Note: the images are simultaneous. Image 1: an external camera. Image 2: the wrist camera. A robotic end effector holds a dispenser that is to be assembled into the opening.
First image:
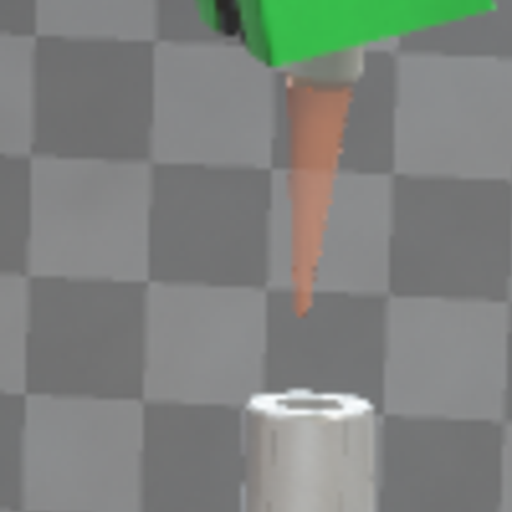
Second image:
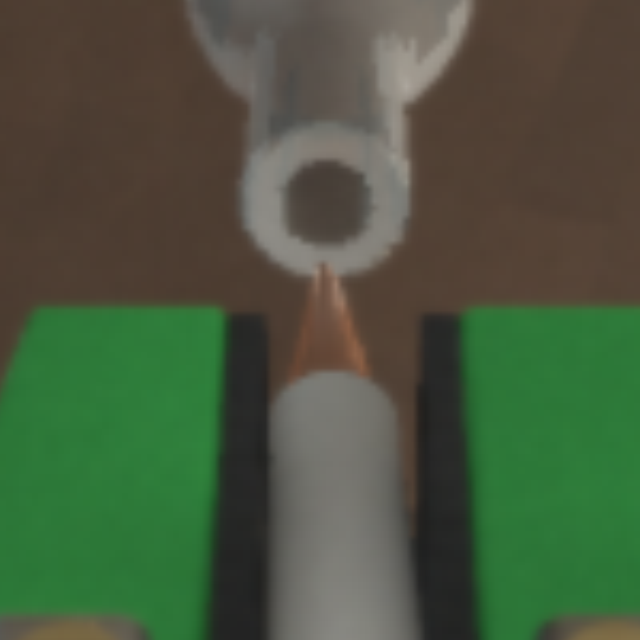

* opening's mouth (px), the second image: (325, 204)
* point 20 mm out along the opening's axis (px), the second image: (322, 350)
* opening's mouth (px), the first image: (309, 404)
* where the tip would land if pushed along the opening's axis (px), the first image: (297, 404)
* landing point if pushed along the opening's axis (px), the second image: (325, 219)
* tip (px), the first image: (300, 315)

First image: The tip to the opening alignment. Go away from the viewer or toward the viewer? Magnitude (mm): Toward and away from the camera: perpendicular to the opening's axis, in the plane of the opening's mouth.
0.2 mm away
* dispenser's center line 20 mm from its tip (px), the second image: (332, 424)
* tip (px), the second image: (324, 271)
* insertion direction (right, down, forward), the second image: [0.00, -0.33, 0.94]
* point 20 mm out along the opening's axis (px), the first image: (318, 170)
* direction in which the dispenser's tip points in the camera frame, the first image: [-0.06, 0.97, 0.25]

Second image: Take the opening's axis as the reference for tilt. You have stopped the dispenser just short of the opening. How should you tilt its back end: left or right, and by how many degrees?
Left, 2°

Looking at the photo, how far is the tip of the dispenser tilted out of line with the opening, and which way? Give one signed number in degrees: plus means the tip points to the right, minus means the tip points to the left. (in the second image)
-2°

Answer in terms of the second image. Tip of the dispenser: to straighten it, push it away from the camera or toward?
Toward
